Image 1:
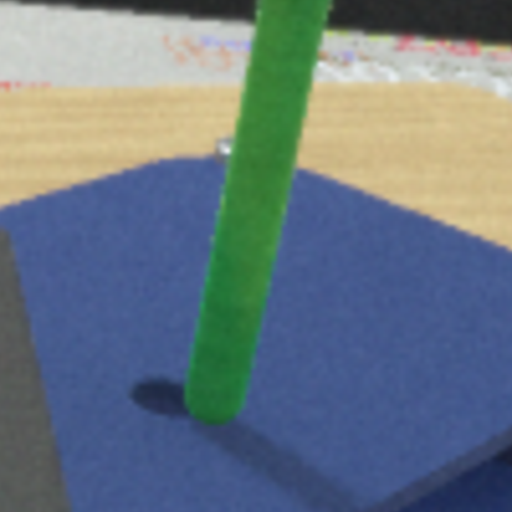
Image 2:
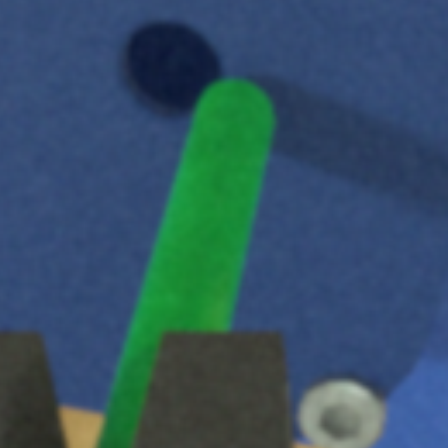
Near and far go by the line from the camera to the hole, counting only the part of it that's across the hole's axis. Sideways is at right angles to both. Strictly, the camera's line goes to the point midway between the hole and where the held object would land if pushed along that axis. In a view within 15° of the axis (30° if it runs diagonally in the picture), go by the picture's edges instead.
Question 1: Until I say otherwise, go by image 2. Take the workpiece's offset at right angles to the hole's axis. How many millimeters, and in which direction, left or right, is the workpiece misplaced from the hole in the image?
5.0 mm, right

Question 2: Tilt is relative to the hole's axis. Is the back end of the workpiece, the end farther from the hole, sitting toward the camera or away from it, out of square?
Away from it

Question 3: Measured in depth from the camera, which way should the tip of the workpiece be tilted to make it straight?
Away from the camera

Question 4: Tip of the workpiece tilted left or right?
Left

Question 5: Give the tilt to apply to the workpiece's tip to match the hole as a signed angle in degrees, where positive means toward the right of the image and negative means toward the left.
+4°
